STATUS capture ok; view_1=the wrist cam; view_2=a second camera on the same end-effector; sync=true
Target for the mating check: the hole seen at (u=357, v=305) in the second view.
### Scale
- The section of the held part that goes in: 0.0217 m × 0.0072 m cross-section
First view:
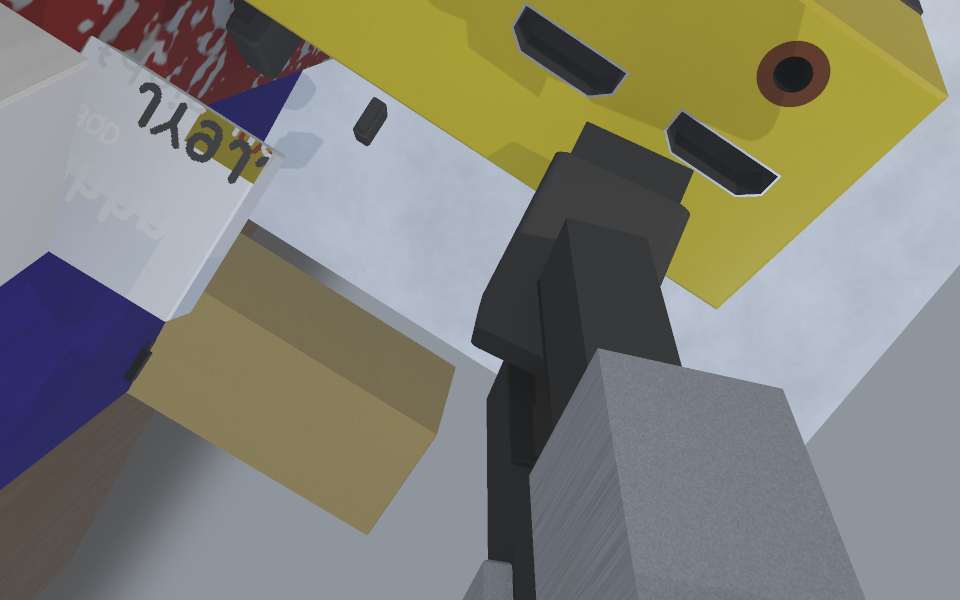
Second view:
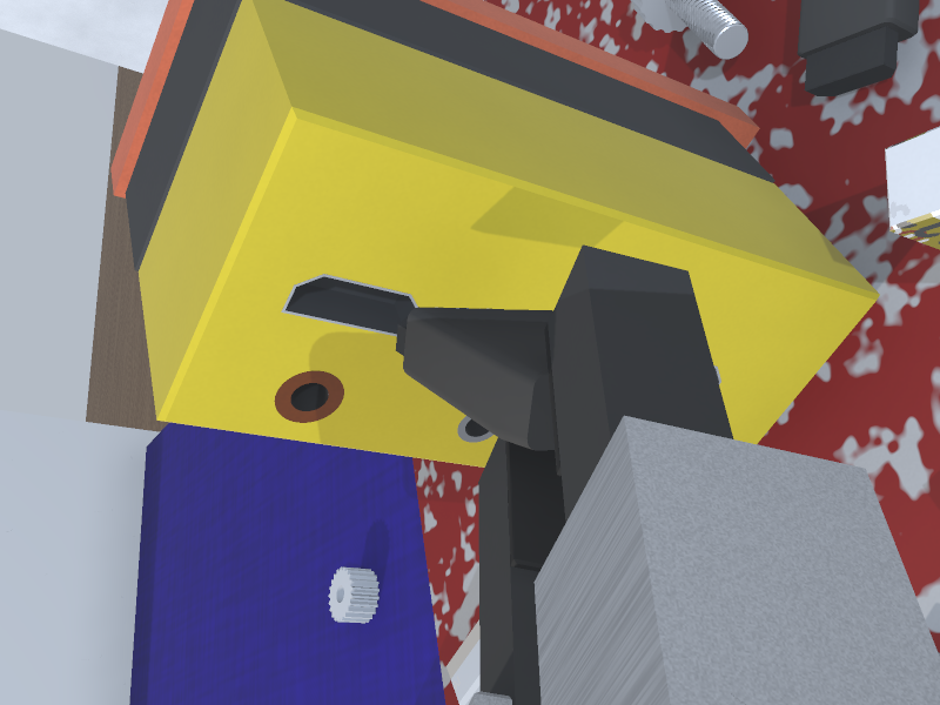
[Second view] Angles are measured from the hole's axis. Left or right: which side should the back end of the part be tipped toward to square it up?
Left
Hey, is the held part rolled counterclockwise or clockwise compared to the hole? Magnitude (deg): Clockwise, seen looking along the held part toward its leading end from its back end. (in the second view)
Counterclockwise, 12°
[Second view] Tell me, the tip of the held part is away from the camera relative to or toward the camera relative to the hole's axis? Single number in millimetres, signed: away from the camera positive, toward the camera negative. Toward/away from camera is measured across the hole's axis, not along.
6.2
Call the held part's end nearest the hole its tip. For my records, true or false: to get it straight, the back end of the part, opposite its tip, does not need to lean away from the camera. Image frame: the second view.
False
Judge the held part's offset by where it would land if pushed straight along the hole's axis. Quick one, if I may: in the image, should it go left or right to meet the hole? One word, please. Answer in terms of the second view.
left
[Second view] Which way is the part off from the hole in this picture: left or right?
right
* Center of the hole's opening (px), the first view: (716, 159)
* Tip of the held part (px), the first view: (635, 155)
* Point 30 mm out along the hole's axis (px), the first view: (703, 242)
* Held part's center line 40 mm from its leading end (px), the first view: (552, 333)
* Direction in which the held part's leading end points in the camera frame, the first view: [0.42, -0.82, 0.38]
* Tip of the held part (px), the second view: (458, 329)
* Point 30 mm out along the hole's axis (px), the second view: (403, 432)
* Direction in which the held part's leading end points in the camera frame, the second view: [-0.42, -0.24, 0.87]
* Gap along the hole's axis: 7.9 mm
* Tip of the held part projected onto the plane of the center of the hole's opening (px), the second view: (445, 300)
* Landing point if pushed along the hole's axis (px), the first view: (641, 136)
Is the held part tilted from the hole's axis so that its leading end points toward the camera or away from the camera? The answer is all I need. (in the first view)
Toward
